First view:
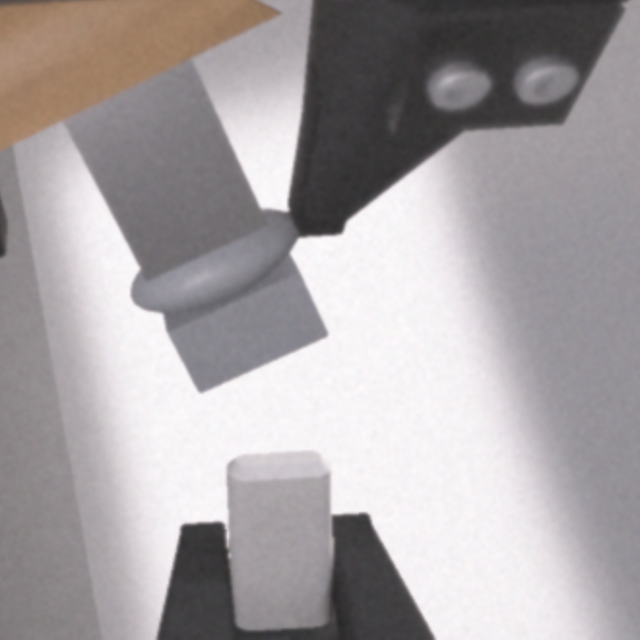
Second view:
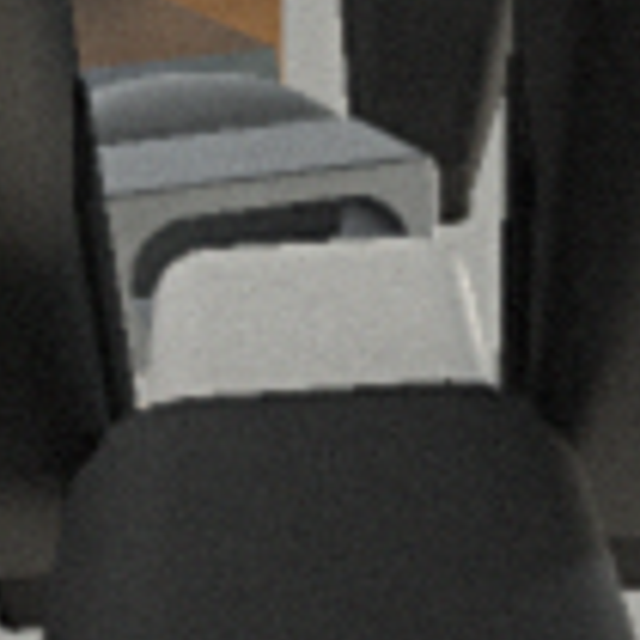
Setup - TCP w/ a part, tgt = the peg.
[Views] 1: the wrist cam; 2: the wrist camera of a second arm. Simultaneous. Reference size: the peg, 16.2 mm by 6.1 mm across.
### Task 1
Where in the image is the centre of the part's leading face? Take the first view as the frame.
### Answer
(258, 349)

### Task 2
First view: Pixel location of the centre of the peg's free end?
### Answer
(278, 457)

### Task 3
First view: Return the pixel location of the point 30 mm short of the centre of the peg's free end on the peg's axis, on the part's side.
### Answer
(274, 278)

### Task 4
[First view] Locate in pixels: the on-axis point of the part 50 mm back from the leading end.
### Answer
(112, 53)

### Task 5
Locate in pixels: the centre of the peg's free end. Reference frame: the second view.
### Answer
(311, 291)

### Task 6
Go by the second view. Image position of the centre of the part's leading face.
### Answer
(272, 267)

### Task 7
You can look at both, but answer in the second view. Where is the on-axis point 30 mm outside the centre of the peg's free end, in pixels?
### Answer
(301, 146)

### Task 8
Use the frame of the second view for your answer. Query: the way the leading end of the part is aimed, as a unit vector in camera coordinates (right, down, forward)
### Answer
[0.39, 0.27, -0.88]

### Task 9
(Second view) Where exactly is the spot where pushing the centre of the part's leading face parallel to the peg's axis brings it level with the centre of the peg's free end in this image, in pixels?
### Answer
(274, 361)

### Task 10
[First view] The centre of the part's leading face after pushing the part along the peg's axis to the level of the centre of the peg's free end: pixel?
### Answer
(260, 444)

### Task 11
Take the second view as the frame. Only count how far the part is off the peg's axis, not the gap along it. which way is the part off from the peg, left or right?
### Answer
left

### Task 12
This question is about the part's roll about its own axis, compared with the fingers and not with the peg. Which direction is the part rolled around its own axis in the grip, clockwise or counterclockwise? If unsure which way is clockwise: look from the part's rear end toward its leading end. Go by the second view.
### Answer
counterclockwise

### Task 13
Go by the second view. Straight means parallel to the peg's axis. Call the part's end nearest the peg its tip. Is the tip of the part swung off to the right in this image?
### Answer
Yes.

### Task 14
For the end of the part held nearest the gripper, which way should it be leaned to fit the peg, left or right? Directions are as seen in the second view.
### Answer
right

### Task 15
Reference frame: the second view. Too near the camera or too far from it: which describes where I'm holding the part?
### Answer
Too far from it.

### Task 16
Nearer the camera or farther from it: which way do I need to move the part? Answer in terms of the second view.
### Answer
Nearer the camera.

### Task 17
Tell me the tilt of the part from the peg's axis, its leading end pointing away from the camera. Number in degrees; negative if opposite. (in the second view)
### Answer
-1
